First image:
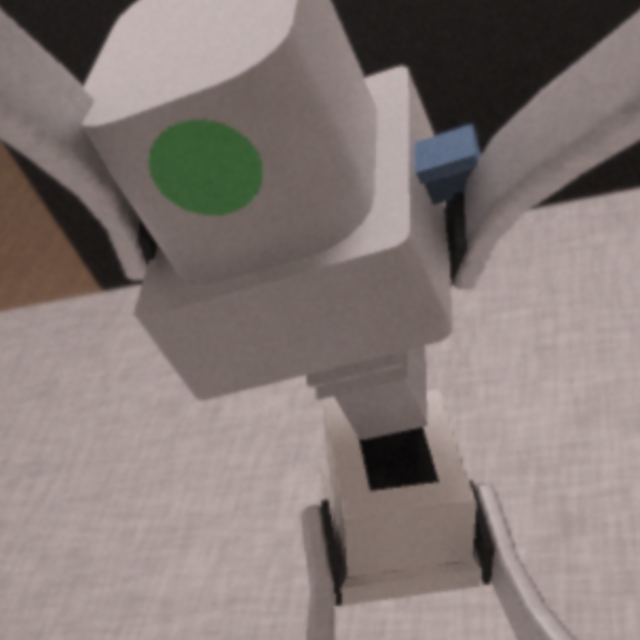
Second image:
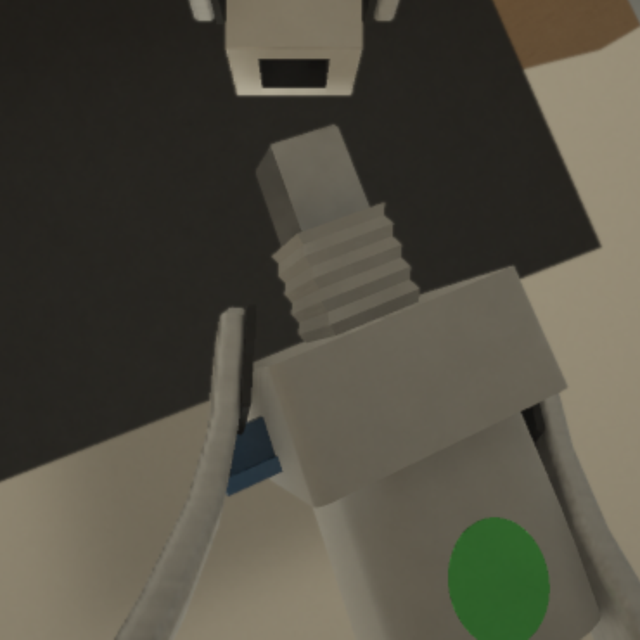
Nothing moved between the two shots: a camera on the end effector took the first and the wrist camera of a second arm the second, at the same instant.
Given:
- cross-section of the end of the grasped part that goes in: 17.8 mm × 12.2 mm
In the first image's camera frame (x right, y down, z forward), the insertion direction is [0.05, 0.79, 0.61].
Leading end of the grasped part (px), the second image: (293, 147)
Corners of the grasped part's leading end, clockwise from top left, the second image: (271, 144), (334, 124), (313, 150), (256, 169)
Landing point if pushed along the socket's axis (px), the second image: (293, 74)

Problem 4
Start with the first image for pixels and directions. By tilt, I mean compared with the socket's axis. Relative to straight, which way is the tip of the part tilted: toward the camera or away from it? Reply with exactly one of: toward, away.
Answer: away
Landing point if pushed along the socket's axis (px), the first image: (395, 449)
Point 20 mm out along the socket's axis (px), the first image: (394, 369)
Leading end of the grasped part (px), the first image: (395, 395)
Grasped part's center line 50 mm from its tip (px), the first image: (275, 175)
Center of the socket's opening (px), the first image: (395, 449)
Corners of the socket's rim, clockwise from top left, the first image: (353, 418), (418, 410), (439, 482), (369, 491)
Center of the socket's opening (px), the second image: (294, 74)

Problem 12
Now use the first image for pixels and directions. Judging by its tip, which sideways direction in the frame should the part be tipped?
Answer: Left
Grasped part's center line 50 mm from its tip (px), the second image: (404, 444)

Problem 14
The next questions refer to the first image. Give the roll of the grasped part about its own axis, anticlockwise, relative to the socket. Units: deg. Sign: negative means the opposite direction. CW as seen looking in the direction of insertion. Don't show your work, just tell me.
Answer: -12
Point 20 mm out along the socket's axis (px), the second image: (294, 182)

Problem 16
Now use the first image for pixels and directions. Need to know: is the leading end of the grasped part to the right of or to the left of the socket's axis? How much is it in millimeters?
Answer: 0 mm

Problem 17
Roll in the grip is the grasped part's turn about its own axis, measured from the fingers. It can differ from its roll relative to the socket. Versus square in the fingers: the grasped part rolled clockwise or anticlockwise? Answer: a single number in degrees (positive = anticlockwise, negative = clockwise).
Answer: -4
